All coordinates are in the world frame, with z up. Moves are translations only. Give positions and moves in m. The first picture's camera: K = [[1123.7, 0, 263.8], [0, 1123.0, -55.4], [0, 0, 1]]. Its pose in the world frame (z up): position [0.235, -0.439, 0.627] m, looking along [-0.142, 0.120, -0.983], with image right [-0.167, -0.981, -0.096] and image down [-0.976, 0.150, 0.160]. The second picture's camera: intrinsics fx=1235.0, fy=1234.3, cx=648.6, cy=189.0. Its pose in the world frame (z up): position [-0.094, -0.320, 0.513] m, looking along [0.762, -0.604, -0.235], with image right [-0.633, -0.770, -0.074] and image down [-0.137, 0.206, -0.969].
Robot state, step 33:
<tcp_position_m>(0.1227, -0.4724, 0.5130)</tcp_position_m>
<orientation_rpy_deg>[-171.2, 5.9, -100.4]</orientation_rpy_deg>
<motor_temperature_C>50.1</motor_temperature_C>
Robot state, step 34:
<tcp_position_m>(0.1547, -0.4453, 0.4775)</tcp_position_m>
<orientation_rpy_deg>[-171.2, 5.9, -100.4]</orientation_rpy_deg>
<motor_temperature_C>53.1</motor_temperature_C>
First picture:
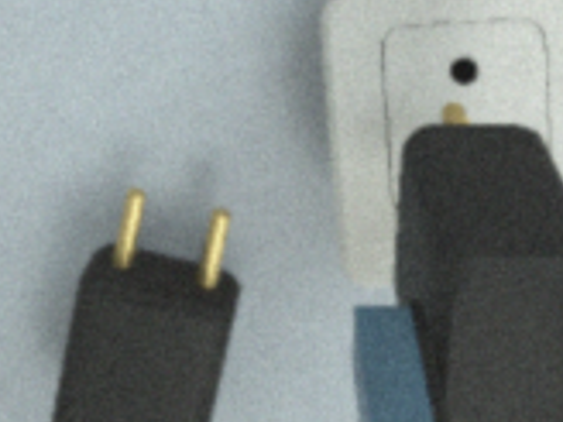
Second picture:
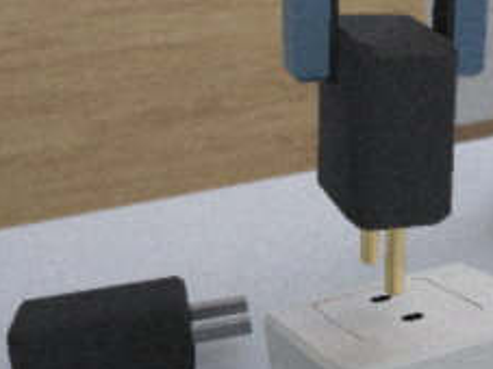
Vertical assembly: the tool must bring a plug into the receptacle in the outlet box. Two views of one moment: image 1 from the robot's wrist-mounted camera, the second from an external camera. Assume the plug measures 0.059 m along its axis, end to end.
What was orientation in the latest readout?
[-171.2, 5.9, -100.4]

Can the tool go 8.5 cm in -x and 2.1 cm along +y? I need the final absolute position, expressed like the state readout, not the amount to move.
(0.0697, -0.4243, 0.4775)
